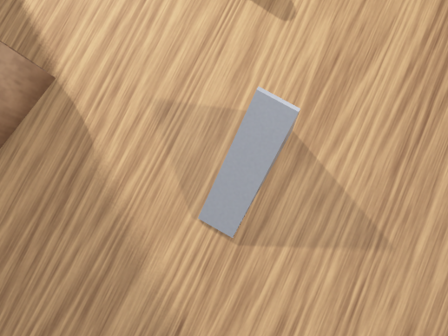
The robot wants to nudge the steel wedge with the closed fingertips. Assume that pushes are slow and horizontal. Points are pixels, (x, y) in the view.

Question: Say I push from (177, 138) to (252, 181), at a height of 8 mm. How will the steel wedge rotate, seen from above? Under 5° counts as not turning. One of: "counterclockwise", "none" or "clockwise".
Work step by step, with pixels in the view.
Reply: In the view, it goes mostly right.
The center of mass is at (254, 153).
The push's line passes below the center of mass.
Pushing right, below the center of mass, turns it counterclockwise.
Answer: counterclockwise
